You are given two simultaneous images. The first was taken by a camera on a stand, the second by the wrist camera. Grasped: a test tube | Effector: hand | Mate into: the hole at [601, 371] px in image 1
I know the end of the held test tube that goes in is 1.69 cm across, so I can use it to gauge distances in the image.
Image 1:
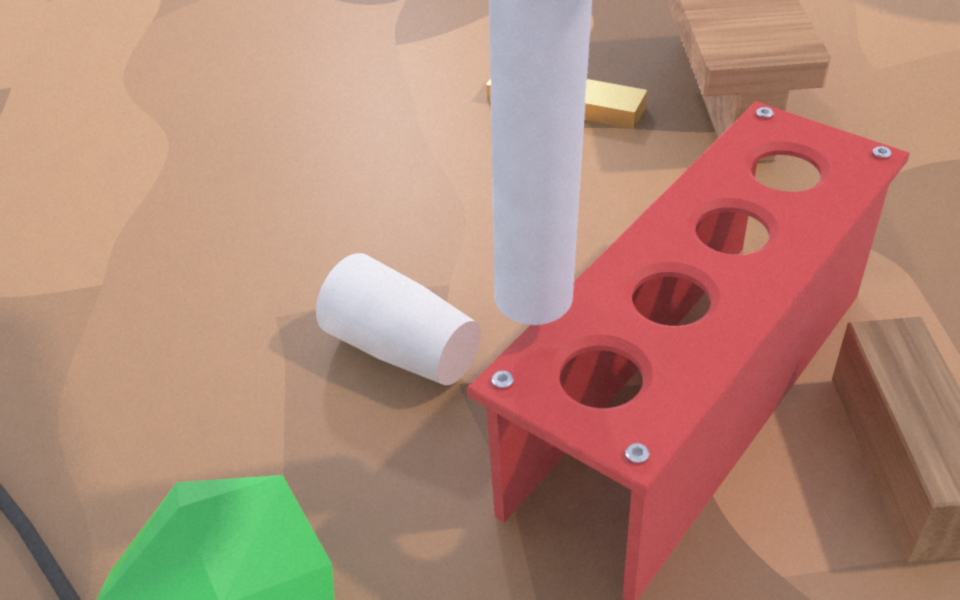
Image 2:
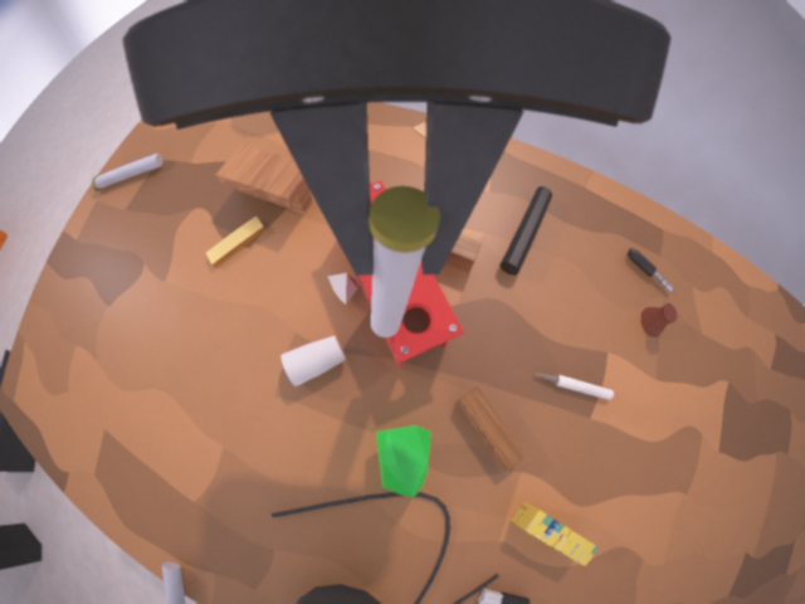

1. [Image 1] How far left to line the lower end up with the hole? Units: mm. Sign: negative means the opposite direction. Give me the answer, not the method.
-14.6

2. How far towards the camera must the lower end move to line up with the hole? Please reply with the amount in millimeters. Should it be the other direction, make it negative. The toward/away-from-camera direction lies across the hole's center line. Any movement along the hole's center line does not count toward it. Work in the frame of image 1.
13.8

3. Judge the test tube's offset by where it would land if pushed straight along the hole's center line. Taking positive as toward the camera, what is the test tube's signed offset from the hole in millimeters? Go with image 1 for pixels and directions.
-13.8 mm

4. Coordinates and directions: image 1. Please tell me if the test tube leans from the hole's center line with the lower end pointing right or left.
Left

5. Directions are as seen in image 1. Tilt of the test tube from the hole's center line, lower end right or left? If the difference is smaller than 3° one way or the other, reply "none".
none

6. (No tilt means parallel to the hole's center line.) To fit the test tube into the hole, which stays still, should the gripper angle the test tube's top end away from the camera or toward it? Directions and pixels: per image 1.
Angle the top end 3 degrees away from the camera.

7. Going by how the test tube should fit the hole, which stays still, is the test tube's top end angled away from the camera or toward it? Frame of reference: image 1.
The top end is angled 3 degrees toward the camera.

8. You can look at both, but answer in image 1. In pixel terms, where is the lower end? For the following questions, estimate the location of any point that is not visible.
[533, 298]

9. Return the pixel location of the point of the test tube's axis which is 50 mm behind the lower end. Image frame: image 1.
[537, 110]

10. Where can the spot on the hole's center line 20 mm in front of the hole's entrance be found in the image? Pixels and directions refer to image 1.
[604, 303]

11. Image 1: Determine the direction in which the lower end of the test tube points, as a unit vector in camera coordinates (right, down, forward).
[0.02, 0.68, 0.73]

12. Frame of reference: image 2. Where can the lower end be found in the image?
[385, 323]

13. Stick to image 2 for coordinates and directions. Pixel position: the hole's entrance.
[416, 319]

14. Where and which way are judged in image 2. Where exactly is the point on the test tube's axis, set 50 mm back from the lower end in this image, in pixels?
[390, 293]

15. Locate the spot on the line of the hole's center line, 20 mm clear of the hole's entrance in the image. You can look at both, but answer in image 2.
[419, 308]

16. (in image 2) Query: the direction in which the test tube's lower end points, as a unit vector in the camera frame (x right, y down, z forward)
[-0.10, 0.34, 0.94]

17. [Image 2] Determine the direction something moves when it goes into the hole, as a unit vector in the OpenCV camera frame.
[-0.03, 0.34, 0.94]

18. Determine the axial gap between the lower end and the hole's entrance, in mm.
7.8 mm

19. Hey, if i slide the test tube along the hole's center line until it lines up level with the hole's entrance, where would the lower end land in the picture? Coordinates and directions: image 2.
[385, 327]

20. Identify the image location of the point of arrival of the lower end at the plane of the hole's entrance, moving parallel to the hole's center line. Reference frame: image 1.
[534, 323]
